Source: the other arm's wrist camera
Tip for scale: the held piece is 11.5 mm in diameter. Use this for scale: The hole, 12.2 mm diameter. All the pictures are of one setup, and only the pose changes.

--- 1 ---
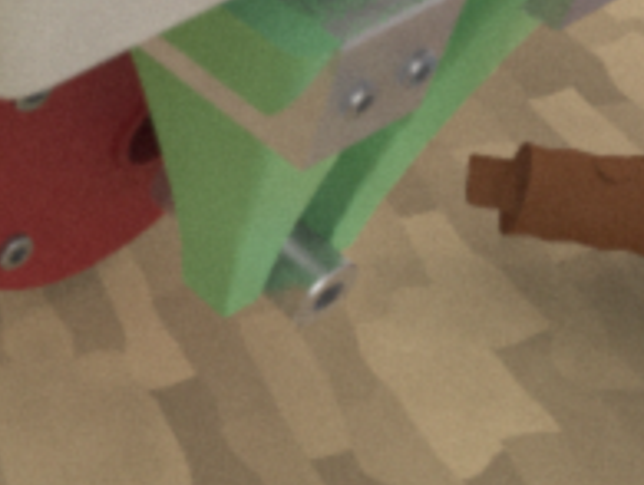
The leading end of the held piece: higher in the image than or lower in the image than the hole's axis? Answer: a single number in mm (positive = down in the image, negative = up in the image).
2.7

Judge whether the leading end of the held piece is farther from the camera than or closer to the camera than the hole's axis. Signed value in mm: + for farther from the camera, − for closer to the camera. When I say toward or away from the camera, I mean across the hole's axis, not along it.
3.0

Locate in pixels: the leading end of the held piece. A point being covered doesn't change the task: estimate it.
(178, 172)

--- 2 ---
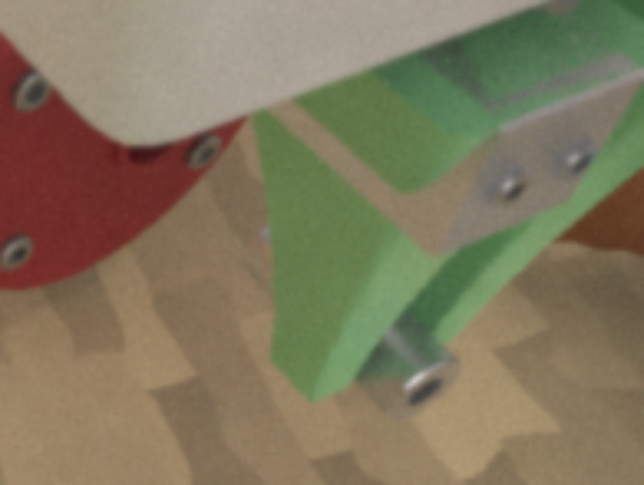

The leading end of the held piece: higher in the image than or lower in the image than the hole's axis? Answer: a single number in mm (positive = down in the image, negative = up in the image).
1.9

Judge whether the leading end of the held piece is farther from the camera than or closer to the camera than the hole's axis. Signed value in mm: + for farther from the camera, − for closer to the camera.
2.5

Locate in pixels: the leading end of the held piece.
(274, 244)

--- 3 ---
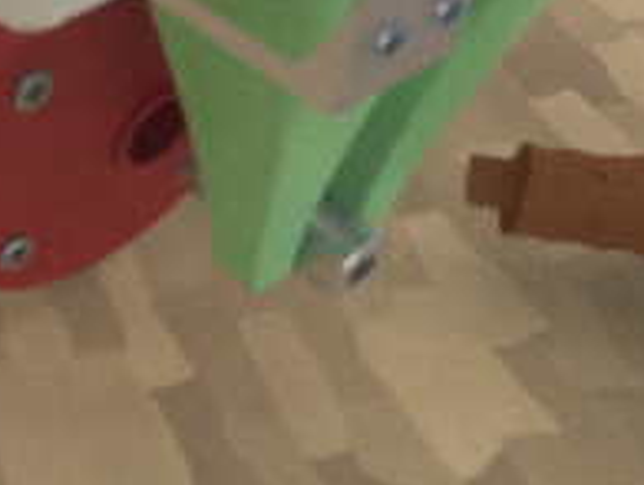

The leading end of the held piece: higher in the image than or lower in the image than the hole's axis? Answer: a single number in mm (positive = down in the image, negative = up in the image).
-1.9

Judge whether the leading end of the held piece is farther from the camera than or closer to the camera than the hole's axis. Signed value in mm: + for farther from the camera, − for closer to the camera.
1.6

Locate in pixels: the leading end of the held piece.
(201, 150)

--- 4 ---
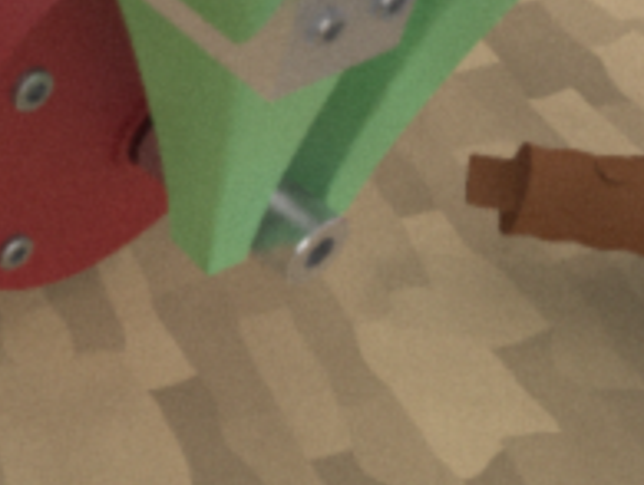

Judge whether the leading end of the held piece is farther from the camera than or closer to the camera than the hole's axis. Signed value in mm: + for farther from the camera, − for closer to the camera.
-0.3

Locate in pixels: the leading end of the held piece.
(167, 140)

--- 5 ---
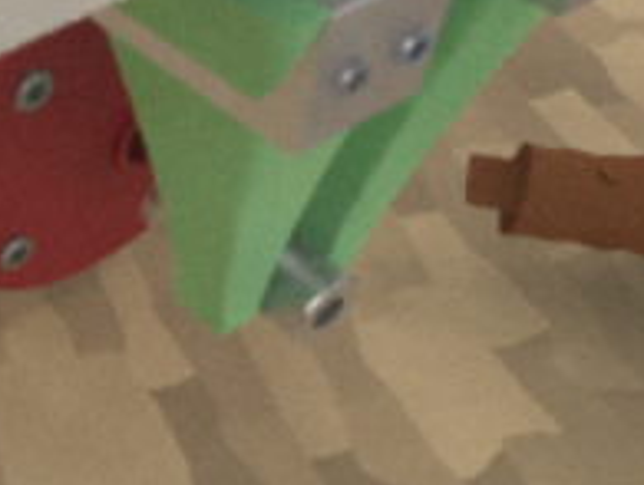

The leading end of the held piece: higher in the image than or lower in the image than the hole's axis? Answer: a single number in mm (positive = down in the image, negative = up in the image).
5.4

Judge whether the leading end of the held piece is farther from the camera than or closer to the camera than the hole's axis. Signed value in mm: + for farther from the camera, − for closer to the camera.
-4.4

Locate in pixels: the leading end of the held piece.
(170, 191)
